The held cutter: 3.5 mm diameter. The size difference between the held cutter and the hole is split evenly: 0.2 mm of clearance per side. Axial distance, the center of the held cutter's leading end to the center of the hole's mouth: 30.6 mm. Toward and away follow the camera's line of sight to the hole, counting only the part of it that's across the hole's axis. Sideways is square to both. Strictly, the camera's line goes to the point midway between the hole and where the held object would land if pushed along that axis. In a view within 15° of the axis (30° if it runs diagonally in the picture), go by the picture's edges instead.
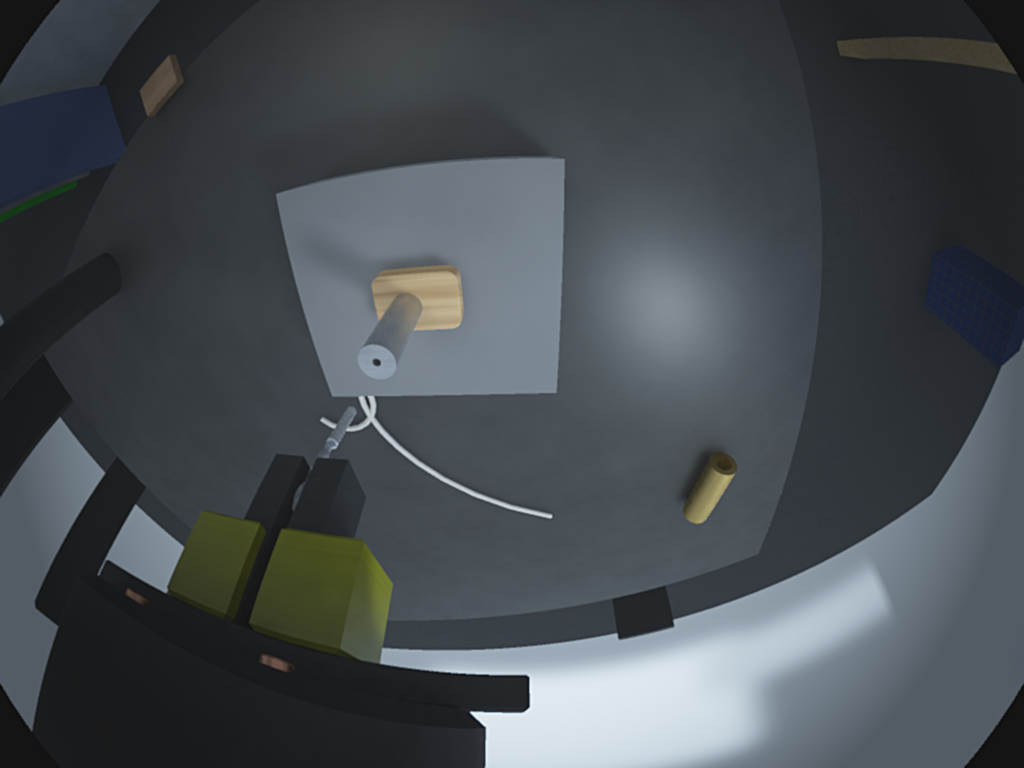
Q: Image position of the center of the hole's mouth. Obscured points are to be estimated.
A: (376,362)
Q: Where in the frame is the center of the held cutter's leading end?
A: (351,410)
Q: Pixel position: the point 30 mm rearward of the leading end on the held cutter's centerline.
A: (326,452)
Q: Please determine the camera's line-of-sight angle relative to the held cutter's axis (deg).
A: 27°
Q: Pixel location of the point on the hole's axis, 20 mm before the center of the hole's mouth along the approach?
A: (361,392)
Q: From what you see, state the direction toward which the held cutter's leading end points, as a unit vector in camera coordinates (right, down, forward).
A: [-0.15, -0.32, 0.94]
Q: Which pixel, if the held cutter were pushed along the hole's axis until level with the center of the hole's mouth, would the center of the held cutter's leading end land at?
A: (376,362)
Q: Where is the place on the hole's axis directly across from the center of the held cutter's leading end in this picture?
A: (352,410)
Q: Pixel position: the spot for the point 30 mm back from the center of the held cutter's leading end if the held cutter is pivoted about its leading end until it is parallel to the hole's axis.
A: (321,476)
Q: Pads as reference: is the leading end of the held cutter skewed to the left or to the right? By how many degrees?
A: Left, 9°
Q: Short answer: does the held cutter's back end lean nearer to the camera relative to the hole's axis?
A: Yes
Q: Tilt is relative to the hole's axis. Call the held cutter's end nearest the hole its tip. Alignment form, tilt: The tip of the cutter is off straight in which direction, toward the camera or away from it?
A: The tip is off straight by 19° away from the camera.
